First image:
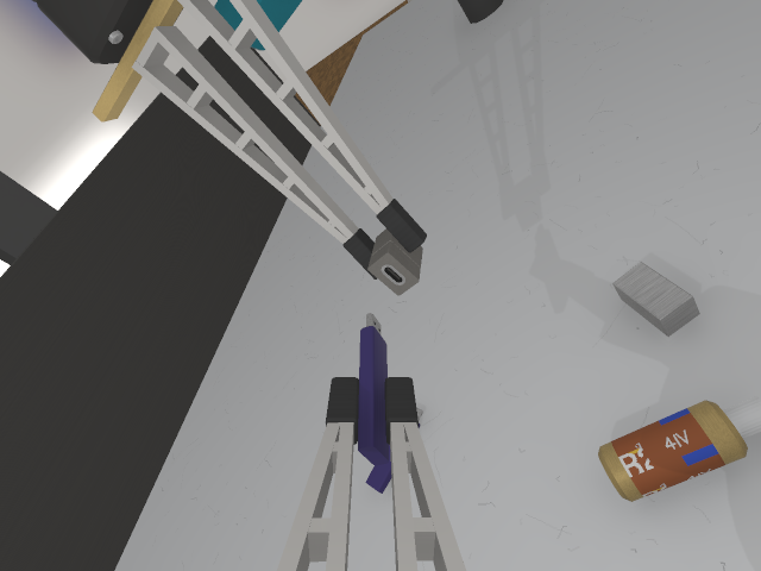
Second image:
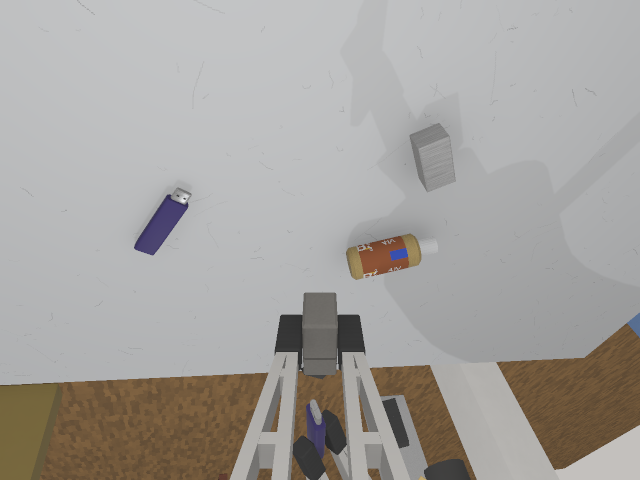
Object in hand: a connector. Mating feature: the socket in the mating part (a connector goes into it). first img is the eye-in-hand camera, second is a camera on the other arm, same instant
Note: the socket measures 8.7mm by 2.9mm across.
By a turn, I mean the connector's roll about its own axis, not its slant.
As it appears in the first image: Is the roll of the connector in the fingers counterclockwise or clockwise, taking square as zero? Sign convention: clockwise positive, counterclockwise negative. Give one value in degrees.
-25
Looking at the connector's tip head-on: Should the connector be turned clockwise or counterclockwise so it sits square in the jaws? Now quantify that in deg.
25 deg counterclockwise
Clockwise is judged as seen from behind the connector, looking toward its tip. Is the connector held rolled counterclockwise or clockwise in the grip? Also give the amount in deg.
25 deg counterclockwise
